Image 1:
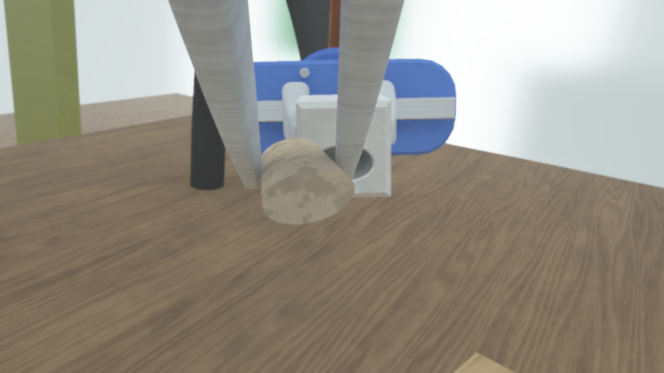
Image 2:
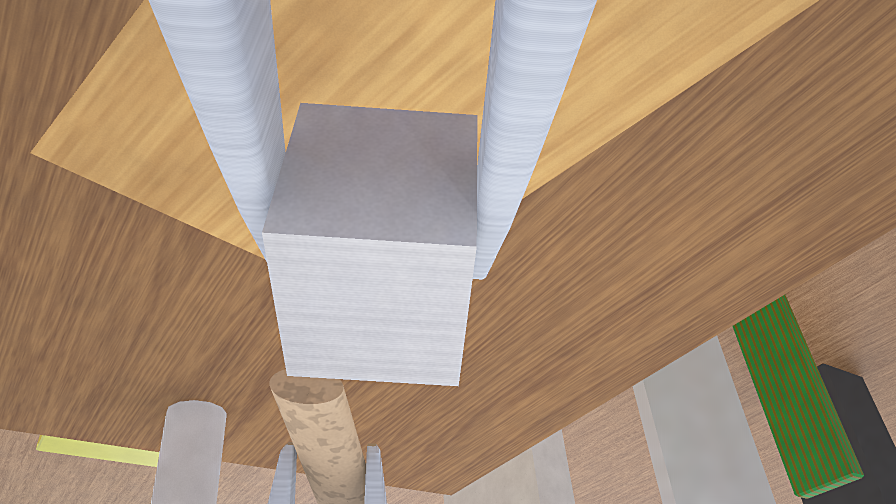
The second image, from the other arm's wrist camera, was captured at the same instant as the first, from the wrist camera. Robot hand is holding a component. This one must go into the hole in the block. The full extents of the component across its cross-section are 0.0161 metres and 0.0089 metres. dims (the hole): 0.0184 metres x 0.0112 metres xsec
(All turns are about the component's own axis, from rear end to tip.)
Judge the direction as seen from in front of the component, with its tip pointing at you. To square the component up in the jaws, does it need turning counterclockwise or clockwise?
Counterclockwise
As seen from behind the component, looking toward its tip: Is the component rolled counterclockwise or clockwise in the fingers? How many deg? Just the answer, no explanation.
Counterclockwise, 15°
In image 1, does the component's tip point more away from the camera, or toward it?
Away
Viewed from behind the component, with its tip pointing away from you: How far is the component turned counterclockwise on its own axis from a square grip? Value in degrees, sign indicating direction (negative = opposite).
15
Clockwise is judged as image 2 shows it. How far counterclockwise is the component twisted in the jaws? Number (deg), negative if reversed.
-15
